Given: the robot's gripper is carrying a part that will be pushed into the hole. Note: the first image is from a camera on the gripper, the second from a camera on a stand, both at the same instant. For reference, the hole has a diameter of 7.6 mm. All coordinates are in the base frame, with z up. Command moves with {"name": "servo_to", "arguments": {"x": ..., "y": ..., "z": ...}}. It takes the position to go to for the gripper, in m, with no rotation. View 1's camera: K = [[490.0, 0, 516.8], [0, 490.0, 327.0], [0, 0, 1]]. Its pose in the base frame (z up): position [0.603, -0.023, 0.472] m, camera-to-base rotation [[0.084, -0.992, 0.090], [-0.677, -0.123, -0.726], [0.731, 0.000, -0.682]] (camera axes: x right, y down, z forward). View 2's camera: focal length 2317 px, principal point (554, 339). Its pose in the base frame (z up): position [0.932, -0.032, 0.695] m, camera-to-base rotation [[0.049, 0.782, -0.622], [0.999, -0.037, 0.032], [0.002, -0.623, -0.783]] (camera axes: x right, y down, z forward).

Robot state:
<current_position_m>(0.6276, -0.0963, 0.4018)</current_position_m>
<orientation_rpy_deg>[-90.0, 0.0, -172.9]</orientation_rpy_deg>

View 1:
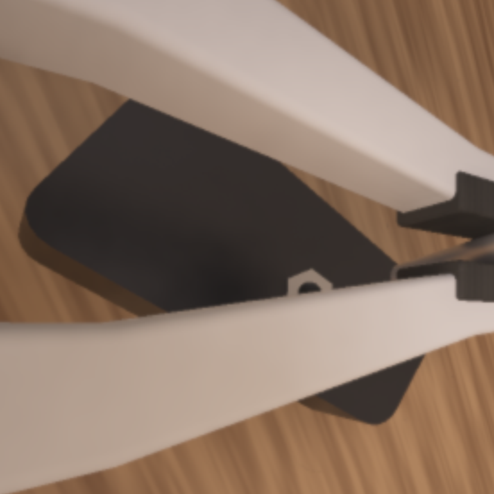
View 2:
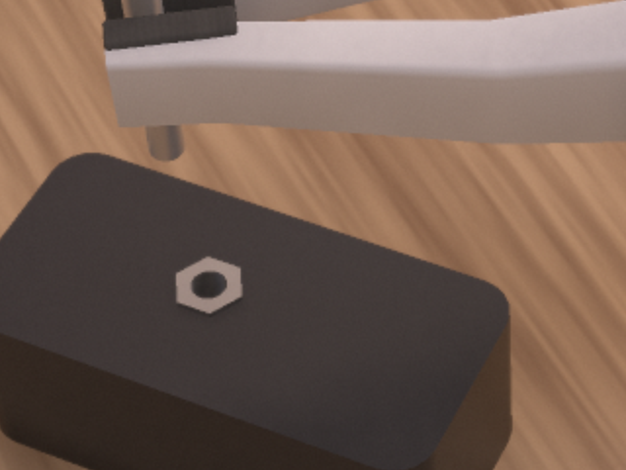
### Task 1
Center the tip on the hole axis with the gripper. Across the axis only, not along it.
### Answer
{"name": "servo_to", "arguments": {"x": 0.6252, "y": -0.0934, "z": 0.4018}}
